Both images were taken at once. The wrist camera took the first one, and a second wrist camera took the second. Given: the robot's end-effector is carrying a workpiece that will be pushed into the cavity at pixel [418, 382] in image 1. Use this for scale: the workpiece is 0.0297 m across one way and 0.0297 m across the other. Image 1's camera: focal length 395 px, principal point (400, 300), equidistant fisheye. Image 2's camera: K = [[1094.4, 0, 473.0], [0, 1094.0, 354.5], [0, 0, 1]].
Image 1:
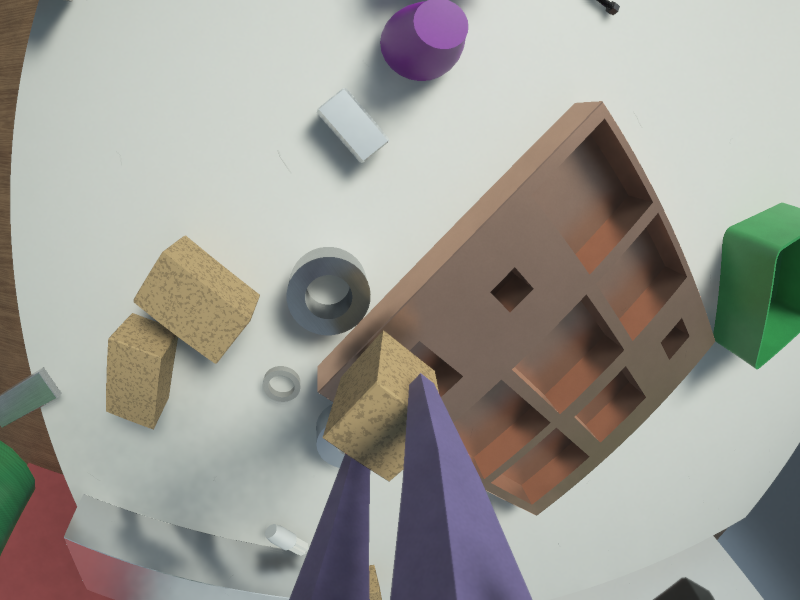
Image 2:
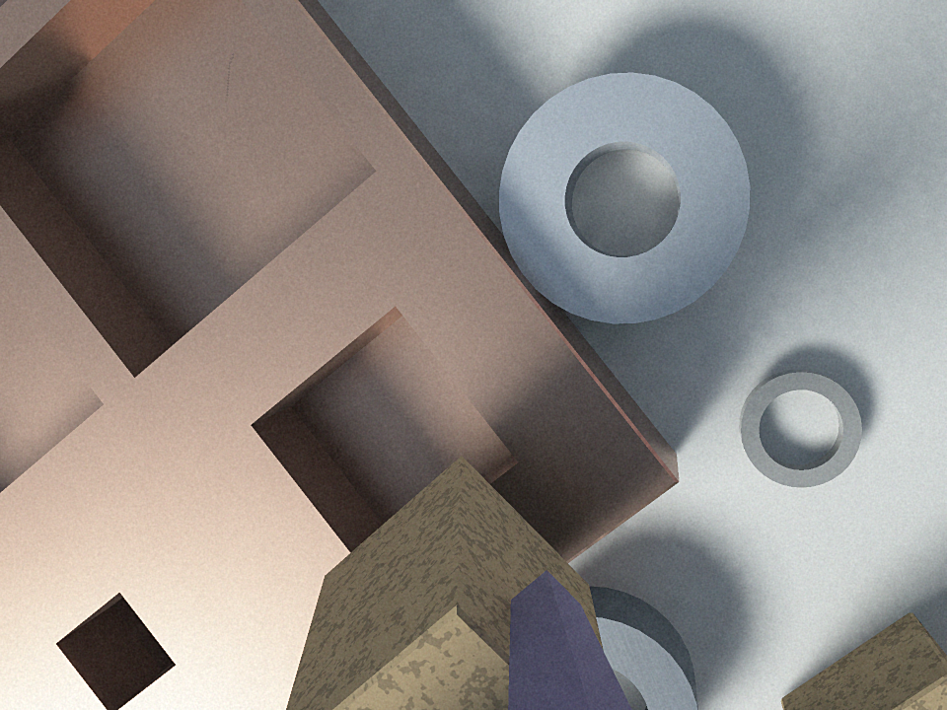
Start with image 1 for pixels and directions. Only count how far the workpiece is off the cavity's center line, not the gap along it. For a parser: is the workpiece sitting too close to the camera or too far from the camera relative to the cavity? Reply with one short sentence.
It is too close to the camera.

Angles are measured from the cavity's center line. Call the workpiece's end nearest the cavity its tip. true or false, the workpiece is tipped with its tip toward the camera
false

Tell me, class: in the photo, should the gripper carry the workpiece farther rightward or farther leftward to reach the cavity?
It should carry it farther rightward.

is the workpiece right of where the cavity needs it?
no

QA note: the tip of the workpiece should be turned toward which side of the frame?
Left

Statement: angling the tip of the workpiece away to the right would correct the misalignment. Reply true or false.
false

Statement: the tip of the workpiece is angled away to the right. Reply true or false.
true

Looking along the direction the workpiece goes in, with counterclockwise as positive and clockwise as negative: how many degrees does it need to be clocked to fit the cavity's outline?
-3°
